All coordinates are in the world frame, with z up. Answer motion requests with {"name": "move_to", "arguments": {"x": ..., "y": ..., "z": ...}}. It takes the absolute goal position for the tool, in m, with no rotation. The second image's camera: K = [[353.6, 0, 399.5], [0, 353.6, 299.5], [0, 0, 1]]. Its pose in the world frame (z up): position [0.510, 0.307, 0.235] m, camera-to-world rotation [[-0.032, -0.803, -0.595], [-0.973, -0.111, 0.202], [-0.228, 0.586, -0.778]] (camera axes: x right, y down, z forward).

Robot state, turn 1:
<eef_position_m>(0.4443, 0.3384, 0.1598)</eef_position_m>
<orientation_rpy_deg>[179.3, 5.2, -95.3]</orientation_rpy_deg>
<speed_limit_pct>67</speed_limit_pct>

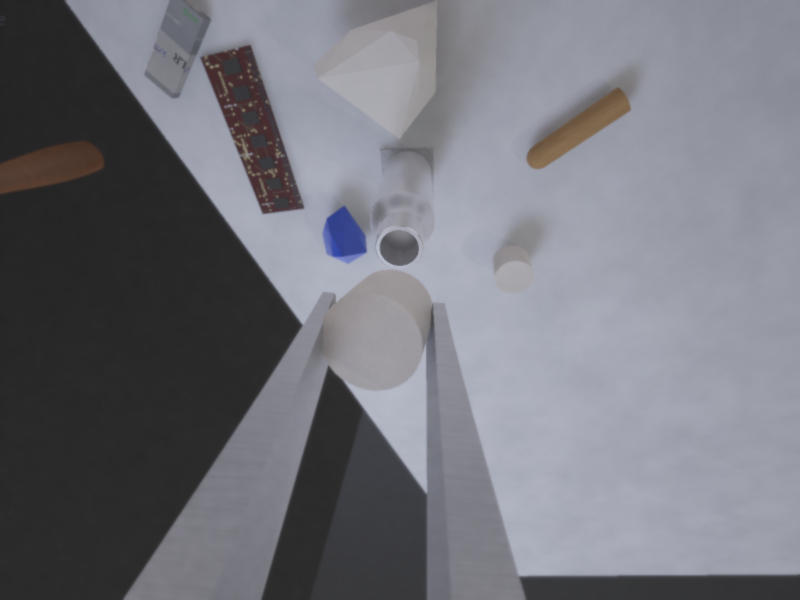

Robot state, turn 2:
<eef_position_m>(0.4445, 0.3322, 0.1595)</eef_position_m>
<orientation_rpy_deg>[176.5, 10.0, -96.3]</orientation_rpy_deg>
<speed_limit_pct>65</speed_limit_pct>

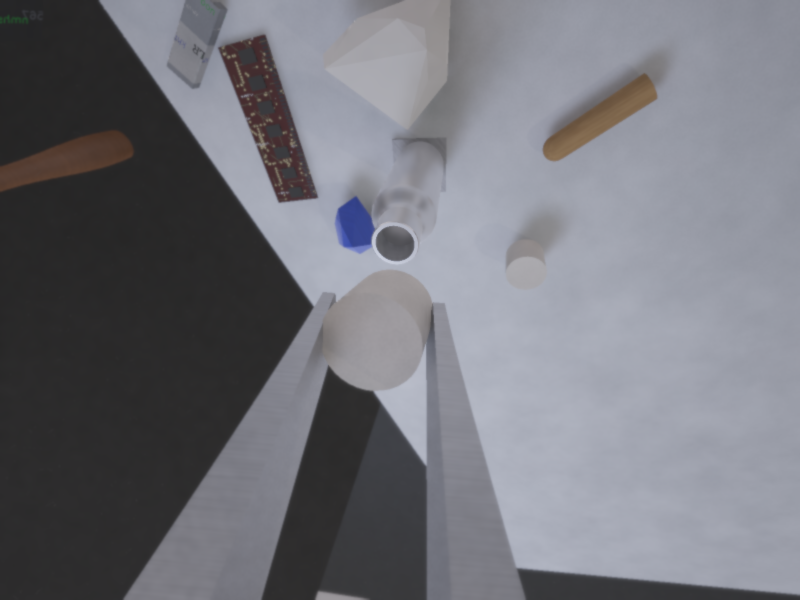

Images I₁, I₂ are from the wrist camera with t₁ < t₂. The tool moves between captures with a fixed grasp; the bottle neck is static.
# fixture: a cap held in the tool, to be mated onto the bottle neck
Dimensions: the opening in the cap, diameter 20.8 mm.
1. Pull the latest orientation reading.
[176.5, 10.0, -96.3]

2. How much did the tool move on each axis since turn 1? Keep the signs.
(0.0002, -0.0062, -0.0003)

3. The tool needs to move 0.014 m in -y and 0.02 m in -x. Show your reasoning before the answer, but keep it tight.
Now at (0.4445, 0.3322, 0.1595)
Move by (-0.0200, -0.0140, 0.0000)
x: 0.4445 - 0.0200 = 0.4245
y: 0.3322 - 0.0140 = 0.3182
z: 0.1595 + 0.0000 = 0.1595
Final answer: {"name": "move_to", "arguments": {"x": 0.4245, "y": 0.3182, "z": 0.1595}}
